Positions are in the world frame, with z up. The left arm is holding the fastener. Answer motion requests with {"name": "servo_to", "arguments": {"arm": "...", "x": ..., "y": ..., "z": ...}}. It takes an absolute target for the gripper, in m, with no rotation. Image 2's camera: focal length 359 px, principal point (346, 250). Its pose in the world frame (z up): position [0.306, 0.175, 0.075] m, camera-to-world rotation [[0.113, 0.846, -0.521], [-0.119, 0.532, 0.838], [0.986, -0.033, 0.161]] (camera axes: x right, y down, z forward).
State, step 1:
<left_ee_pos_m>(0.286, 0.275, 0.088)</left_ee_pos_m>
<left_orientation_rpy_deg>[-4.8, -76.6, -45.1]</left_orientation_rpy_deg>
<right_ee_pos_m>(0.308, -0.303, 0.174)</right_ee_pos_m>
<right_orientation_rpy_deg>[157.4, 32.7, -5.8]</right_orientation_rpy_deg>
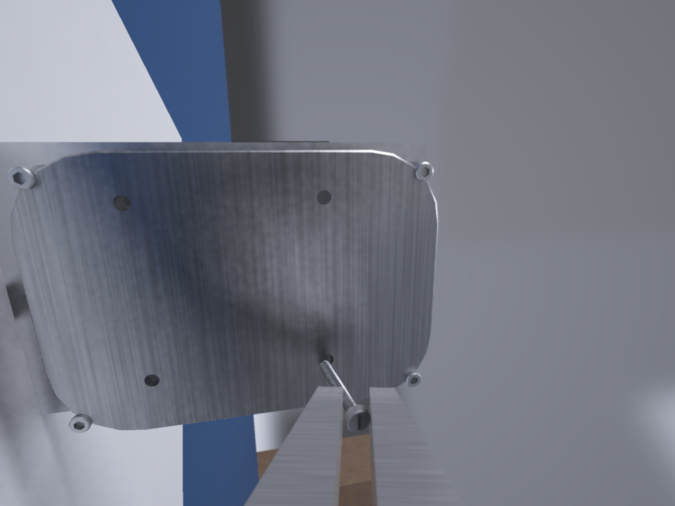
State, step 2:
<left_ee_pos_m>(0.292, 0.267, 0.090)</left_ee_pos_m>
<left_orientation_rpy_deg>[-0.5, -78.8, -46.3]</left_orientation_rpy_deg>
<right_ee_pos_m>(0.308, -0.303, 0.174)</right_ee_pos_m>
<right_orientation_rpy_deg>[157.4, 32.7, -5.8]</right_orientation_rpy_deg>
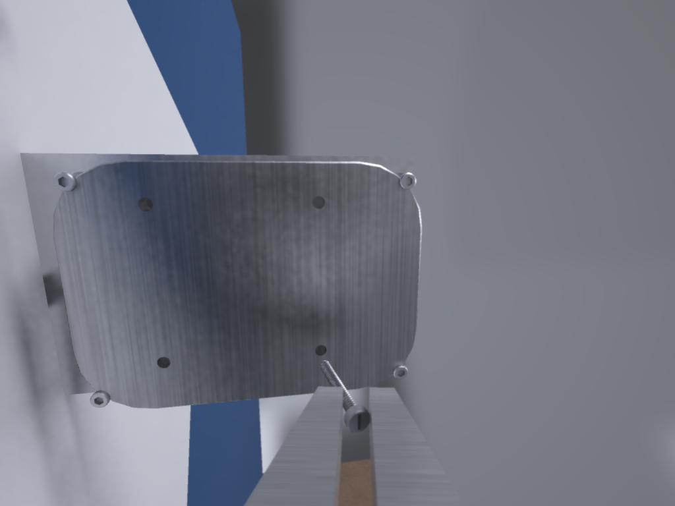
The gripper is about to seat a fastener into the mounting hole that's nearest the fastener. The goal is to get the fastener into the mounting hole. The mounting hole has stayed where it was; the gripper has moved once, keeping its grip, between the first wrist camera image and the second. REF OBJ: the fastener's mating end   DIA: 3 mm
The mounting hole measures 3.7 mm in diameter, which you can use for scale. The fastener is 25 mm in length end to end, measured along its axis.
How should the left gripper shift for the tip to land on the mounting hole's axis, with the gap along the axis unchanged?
{"name": "servo_to", "arguments": {"arm": "left", "x": 0.293, "y": 0.268, "z": 0.090}}
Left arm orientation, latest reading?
[-0.5, -78.8, -46.3]
